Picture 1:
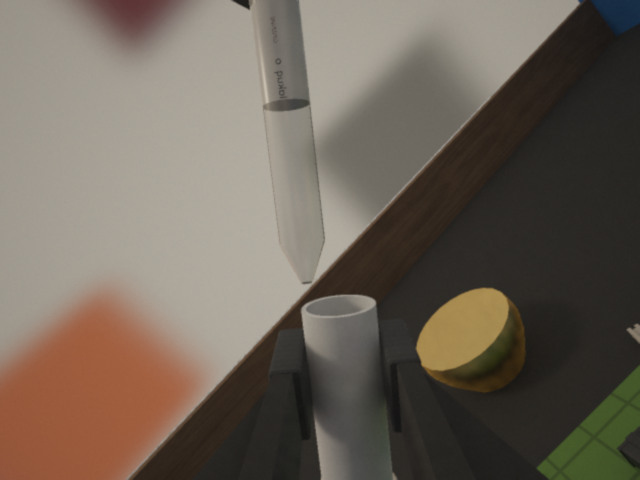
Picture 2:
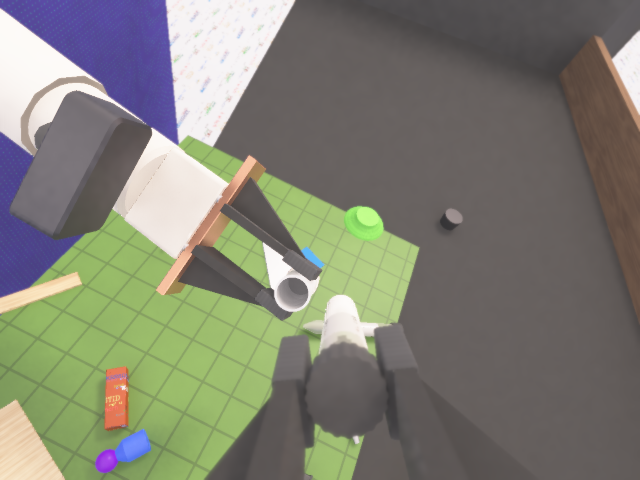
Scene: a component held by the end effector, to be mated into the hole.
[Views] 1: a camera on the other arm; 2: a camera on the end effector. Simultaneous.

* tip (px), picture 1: (306, 282)
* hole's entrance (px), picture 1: (338, 305)
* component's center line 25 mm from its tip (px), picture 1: (298, 206)
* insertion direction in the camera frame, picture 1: [0.11, 0.99, 0.11]
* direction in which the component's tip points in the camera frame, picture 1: [0.11, 0.99, 0.12]
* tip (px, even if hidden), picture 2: (340, 305)
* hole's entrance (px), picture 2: (292, 293)
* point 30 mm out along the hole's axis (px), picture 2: (285, 303)
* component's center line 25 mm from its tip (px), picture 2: (341, 314)
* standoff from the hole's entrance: 1.3 mm
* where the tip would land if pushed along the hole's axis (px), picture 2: (340, 304)
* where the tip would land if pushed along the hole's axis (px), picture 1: (307, 286)
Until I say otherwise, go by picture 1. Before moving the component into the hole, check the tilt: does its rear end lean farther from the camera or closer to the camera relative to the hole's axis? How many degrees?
0 degrees
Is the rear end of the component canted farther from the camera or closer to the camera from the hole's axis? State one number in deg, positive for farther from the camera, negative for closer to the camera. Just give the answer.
0
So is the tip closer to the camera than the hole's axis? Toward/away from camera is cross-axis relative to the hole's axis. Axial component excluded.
no
